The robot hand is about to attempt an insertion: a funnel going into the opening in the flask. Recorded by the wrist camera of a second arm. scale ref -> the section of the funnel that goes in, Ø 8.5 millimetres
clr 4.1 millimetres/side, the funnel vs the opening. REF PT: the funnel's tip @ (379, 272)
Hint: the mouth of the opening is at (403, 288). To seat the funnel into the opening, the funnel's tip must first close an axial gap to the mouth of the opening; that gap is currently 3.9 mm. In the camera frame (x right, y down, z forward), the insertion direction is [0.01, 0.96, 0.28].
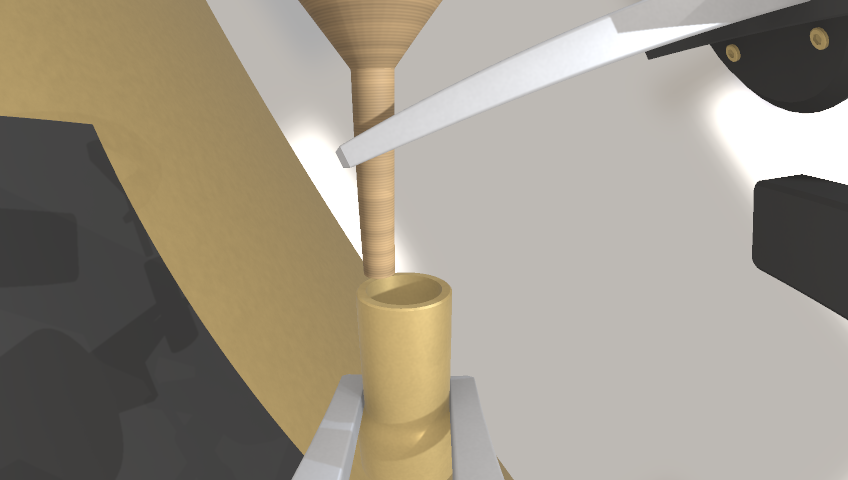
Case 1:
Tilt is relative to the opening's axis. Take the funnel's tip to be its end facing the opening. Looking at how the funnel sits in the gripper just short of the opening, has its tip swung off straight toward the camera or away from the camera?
Its tip has swung 4° away from the camera.
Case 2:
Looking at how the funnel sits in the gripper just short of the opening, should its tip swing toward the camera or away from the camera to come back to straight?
Its tip should swing 4° toward the camera.
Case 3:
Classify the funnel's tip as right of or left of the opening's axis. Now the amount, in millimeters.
5.2 mm left
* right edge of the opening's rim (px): (441, 287)
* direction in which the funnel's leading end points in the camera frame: [0.01, 0.94, 0.35]
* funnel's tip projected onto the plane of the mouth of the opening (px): (380, 288)
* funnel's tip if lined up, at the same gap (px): (403, 272)
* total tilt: 4 degrees
